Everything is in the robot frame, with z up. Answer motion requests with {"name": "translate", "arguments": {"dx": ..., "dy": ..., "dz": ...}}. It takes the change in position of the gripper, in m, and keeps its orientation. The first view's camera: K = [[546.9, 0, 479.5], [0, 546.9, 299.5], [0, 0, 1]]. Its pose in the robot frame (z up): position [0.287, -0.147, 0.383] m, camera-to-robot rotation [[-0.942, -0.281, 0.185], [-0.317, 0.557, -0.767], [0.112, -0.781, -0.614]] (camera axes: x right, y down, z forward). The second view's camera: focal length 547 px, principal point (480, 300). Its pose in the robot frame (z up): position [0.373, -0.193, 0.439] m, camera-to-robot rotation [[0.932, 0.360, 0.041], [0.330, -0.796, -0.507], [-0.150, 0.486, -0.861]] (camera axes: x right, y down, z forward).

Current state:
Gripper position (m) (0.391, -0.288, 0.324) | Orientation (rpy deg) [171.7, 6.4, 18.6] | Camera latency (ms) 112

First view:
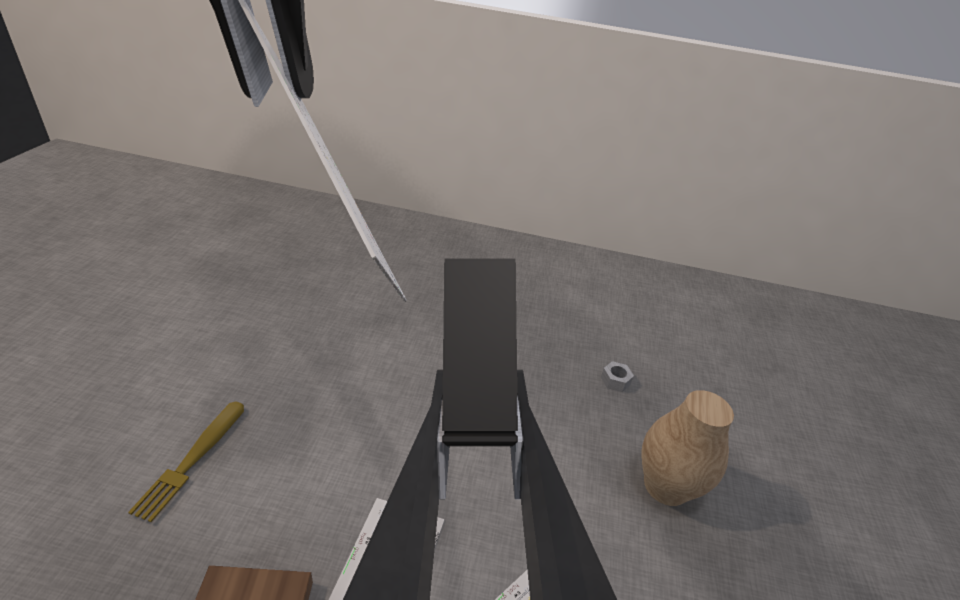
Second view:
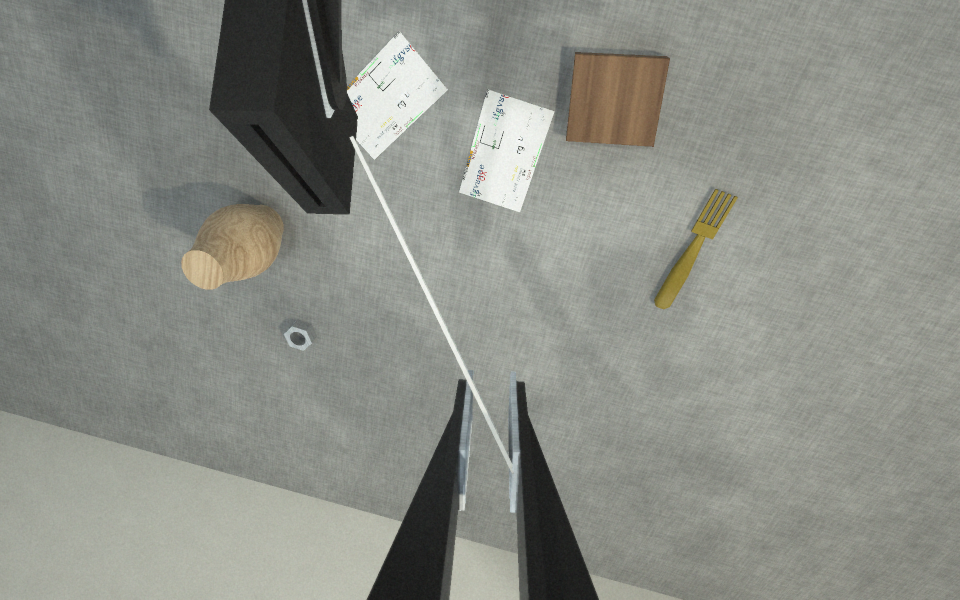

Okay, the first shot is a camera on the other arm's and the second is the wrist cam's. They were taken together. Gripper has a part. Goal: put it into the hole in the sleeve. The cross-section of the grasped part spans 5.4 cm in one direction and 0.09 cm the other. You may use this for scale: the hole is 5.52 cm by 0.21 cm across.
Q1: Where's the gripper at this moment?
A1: (0.391, -0.288, 0.324)
